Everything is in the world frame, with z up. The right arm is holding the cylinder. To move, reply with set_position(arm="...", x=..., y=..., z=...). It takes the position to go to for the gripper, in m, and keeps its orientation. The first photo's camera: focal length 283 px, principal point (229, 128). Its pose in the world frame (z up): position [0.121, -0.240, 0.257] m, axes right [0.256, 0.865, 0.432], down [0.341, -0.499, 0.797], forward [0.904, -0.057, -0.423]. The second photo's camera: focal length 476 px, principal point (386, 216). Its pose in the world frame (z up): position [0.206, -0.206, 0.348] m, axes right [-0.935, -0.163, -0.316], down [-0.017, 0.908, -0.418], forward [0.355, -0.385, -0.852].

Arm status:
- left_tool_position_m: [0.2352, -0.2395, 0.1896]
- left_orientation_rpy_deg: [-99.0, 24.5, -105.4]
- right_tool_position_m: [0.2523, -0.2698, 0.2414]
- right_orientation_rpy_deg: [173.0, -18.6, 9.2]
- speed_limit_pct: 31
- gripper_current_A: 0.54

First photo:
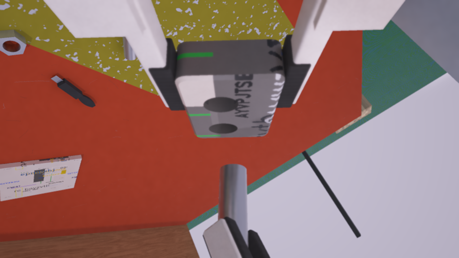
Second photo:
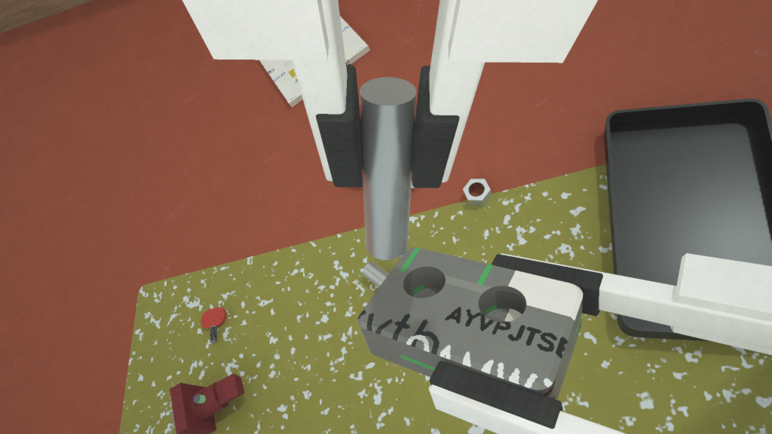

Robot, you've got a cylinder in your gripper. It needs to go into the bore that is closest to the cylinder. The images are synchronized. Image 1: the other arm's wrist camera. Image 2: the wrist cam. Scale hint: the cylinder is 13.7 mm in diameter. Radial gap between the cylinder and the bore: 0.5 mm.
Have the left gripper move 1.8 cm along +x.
set_position(arm="left", x=0.2532, y=-0.2395, z=0.1896)
